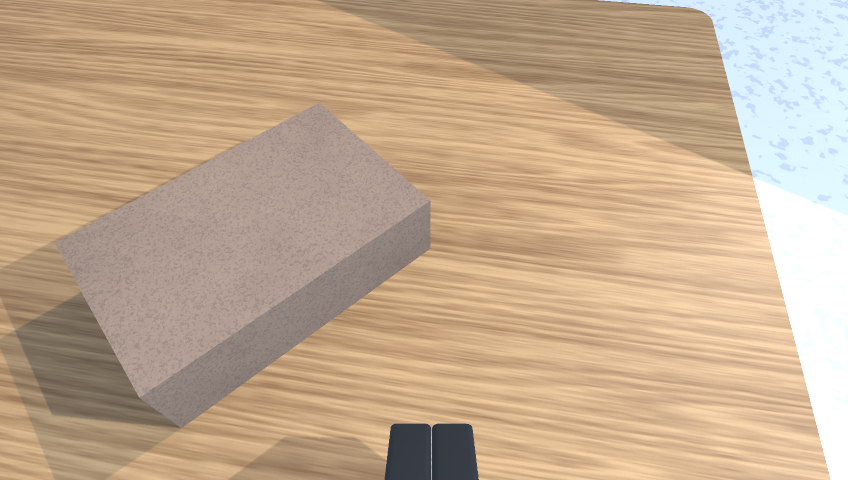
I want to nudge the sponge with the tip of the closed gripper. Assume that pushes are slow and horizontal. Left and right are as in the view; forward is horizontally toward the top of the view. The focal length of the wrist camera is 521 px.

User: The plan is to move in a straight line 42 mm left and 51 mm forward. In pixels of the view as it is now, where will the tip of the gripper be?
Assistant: (288, 278)

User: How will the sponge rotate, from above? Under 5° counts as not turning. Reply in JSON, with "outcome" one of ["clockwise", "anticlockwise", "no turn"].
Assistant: {"outcome": "no turn"}
